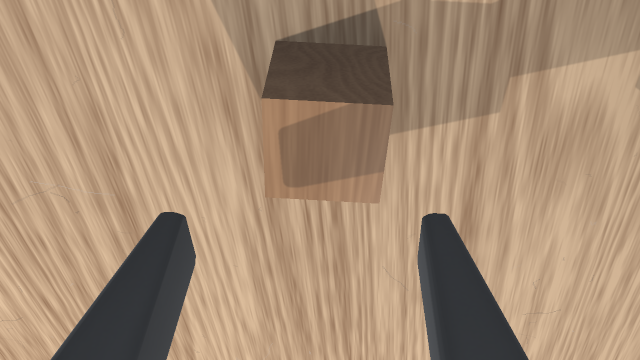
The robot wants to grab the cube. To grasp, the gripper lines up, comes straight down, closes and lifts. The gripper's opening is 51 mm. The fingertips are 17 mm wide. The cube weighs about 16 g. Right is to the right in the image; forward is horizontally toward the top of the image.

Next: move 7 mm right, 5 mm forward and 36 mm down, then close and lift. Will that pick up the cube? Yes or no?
Yes

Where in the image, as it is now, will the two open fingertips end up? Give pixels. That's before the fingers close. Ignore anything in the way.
(243, 128) and (434, 128)
